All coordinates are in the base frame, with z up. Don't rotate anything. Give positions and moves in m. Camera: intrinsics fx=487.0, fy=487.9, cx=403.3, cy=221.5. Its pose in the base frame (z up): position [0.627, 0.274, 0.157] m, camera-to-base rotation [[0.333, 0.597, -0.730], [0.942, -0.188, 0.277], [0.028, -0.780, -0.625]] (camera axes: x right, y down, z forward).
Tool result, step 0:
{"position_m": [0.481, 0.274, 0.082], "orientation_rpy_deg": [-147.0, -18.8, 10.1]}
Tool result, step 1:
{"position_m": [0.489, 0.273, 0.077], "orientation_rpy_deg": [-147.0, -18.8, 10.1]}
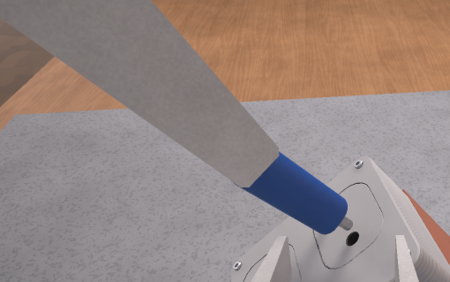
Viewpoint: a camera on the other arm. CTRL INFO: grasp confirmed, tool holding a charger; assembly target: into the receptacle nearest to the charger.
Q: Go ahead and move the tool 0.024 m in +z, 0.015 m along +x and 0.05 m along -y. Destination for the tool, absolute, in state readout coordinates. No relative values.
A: [0.504, 0.223, 0.101]

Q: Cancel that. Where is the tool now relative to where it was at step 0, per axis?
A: [0.008, -0.001, -0.005]

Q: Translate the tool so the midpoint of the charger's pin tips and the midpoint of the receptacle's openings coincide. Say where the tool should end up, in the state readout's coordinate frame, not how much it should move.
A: [0.490, 0.277, 0.072]
